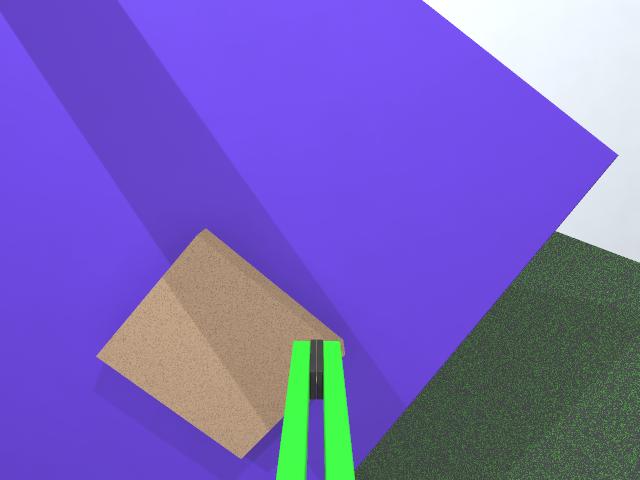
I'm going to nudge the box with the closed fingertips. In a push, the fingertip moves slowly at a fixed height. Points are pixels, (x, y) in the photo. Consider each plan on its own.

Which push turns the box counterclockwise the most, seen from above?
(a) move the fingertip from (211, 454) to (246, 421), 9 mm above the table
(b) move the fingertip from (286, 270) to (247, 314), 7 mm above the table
(a)

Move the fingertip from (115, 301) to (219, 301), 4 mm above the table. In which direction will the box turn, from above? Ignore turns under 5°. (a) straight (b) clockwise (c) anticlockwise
b

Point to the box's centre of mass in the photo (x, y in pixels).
(224, 347)

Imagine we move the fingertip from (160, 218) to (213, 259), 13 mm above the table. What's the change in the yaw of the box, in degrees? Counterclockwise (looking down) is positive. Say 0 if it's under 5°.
-11

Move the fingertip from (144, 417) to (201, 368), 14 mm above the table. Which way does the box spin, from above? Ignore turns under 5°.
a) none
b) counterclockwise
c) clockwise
a

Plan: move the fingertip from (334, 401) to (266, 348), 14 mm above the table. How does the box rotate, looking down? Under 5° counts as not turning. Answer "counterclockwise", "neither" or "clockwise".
counterclockwise
